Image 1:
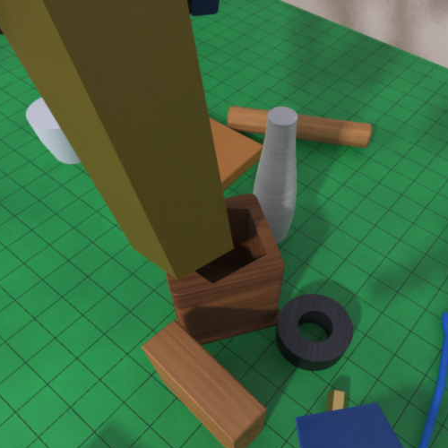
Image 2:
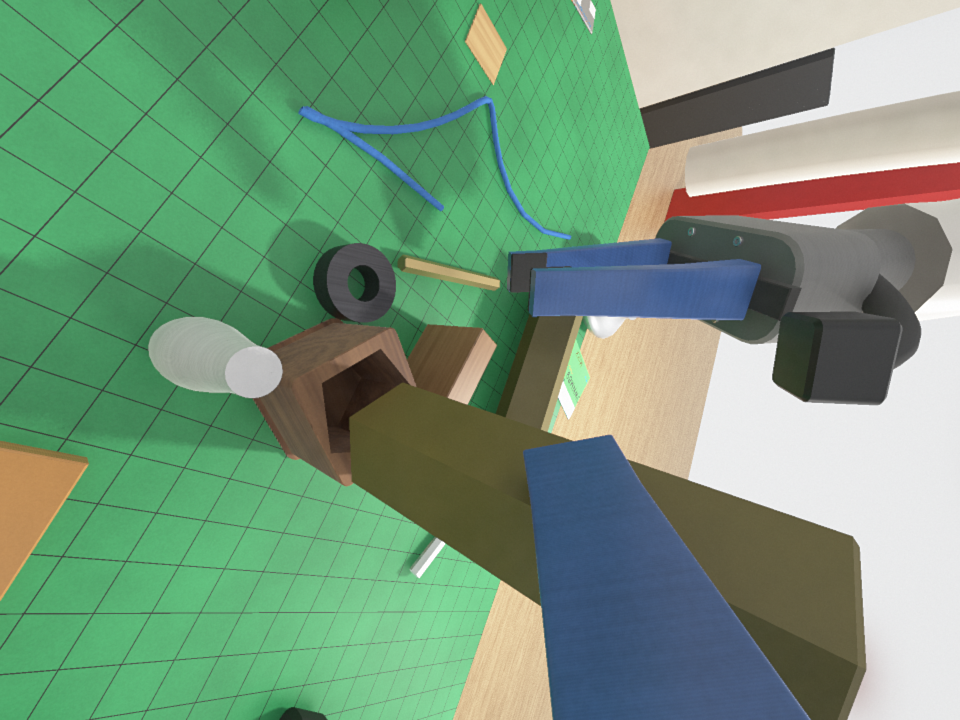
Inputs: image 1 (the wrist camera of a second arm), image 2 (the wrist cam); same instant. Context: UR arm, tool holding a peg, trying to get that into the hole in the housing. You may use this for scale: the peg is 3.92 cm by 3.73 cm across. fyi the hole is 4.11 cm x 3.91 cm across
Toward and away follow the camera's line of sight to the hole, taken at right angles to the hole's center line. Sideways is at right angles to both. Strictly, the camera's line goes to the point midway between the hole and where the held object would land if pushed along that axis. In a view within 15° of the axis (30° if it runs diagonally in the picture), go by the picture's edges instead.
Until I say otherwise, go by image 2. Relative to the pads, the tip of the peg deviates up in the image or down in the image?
up
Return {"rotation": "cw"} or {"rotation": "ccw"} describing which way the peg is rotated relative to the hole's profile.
{"rotation": "cw"}
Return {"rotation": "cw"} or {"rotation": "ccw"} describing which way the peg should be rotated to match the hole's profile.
{"rotation": "ccw"}
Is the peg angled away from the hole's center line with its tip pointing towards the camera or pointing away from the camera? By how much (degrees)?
5° towards
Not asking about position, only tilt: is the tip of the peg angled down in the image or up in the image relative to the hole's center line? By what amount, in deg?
3° up
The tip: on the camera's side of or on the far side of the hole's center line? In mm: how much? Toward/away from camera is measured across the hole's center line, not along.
9.0 mm to the far side
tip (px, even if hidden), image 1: (185, 237)
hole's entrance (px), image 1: (216, 239)
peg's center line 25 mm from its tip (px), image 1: (167, 188)
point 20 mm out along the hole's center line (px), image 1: (213, 202)
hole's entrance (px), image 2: (370, 405)
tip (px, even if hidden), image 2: (387, 434)
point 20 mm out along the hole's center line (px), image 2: (403, 416)
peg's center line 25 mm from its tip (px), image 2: (434, 456)
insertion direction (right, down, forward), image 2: [-0.75, -0.11, 0.65]
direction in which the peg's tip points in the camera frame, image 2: [-0.78, -0.19, 0.60]
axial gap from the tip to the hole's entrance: 4.5 mm
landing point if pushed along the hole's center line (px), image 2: (380, 431)
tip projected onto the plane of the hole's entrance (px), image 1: (187, 244)
